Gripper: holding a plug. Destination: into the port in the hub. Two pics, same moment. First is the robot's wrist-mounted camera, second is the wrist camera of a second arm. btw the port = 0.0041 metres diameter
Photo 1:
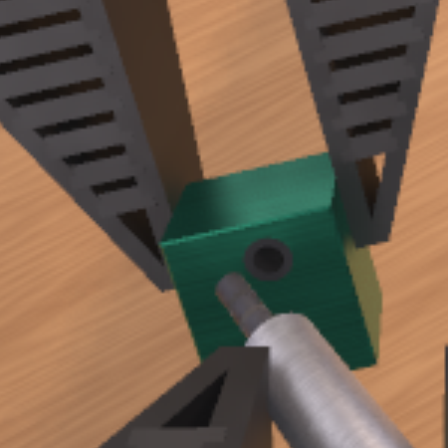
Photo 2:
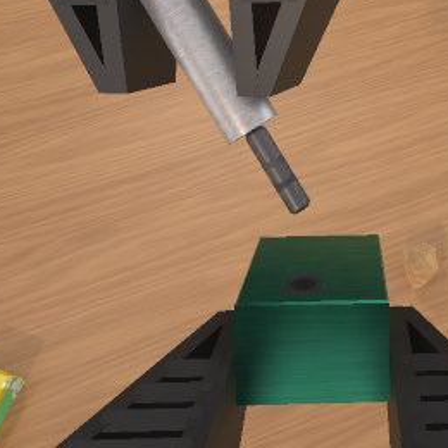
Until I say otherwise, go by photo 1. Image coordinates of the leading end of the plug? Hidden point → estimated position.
(228, 284)
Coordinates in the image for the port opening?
(268, 259)
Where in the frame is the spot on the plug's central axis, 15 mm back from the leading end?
(282, 355)
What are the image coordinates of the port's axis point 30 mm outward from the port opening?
(224, 425)
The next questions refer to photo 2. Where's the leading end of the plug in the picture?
(302, 209)
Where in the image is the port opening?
(303, 284)
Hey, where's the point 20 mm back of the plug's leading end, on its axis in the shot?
(232, 96)
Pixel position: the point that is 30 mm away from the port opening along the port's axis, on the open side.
(300, 101)
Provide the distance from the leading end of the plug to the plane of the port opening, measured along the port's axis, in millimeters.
15
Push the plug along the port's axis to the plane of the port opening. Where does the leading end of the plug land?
(303, 306)
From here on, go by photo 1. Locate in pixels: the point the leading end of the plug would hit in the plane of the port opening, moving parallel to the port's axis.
(250, 216)
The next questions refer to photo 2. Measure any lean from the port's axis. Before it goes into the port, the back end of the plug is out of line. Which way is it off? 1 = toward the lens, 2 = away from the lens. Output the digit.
2
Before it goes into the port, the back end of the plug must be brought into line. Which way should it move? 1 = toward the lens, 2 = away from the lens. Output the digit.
1
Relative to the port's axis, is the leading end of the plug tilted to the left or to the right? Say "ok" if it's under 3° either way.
right
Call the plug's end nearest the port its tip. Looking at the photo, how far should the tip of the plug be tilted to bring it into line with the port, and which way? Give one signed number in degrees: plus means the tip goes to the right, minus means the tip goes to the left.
-31°
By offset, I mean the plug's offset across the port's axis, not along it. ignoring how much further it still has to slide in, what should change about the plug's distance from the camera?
make it farther
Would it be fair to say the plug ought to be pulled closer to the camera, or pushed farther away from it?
pushed
